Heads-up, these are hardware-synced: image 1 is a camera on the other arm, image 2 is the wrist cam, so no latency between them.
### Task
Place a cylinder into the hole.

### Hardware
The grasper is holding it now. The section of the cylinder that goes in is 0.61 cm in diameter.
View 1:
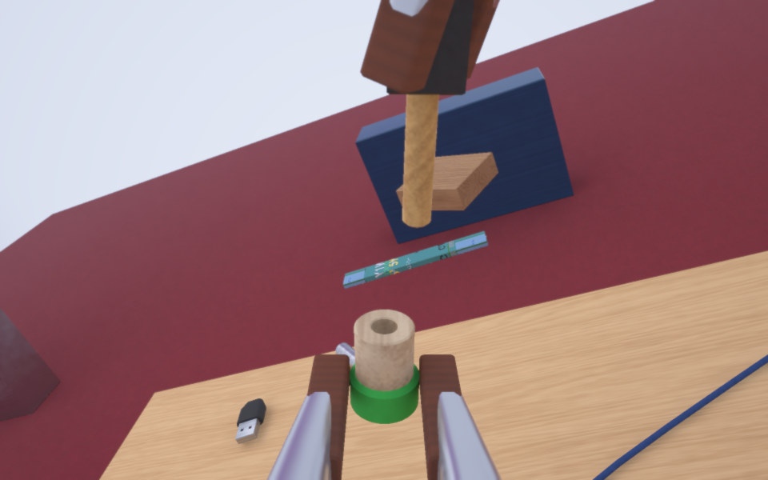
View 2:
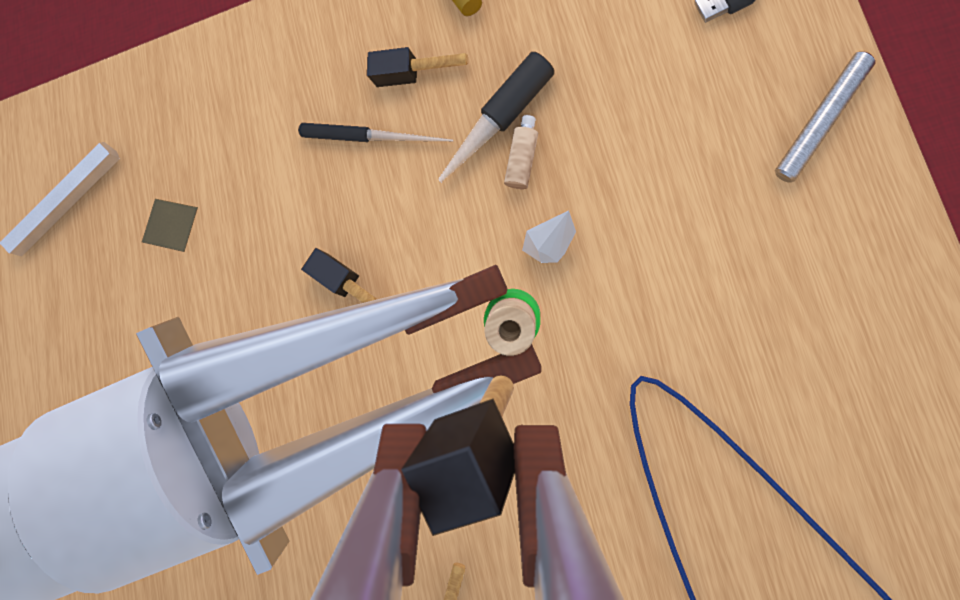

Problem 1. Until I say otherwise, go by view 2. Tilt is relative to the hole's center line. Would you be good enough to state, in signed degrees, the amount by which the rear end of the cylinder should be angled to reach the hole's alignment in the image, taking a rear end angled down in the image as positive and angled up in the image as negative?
-4°
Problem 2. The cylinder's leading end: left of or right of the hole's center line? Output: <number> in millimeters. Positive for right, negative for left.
-0.5
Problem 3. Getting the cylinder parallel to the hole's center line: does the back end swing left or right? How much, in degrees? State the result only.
7° right
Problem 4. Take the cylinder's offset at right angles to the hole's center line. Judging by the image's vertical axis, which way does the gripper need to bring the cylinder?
Up
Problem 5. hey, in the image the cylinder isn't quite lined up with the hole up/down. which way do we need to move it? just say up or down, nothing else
up
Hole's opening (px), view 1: [384, 325]
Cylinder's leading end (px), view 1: [416, 221]
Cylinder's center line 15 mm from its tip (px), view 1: [419, 157]
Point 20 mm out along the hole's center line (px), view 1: [384, 252]
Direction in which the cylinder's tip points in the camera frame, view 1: [-0.01, 0.84, 0.54]
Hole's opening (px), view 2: [509, 331]
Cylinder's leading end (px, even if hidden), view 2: [502, 386]
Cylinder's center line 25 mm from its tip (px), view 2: [482, 427]
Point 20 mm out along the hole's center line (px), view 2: [506, 347]
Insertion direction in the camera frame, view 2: [0.09, -0.15, 0.98]
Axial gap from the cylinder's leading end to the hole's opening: 29.3 mm
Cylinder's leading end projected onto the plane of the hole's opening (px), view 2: [507, 356]
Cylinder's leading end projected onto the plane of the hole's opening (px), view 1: [413, 334]
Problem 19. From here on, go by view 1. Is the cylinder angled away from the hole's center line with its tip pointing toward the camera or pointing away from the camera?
Away
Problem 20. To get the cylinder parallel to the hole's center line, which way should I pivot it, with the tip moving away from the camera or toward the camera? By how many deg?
7° toward
